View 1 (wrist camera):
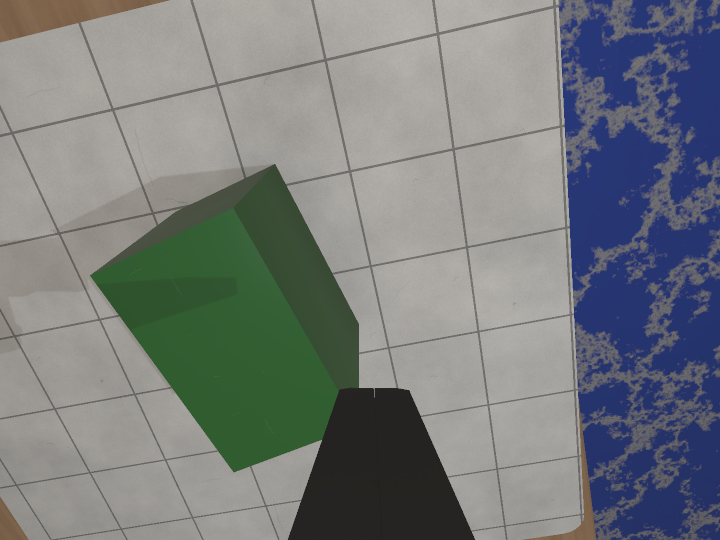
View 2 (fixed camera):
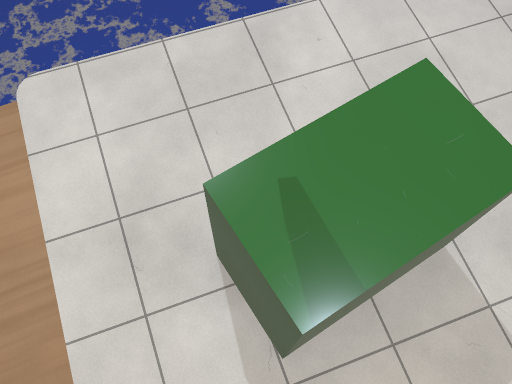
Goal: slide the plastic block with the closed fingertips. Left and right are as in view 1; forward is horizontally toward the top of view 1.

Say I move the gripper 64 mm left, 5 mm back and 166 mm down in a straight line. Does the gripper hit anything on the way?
Yes
